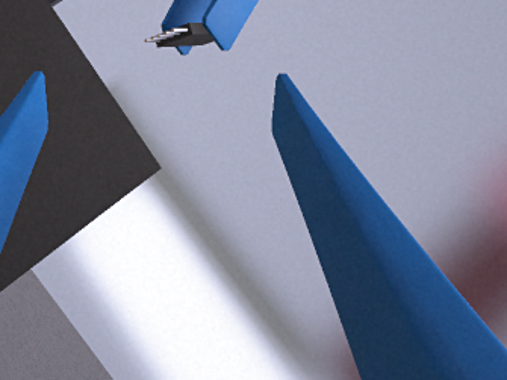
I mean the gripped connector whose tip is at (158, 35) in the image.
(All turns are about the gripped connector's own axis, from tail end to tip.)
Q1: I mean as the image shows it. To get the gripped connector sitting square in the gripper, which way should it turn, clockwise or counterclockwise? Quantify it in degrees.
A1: 9° clockwise
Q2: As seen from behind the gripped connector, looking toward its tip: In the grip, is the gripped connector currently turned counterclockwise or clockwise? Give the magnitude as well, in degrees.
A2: 9° clockwise
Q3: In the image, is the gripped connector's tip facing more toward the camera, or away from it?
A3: Toward
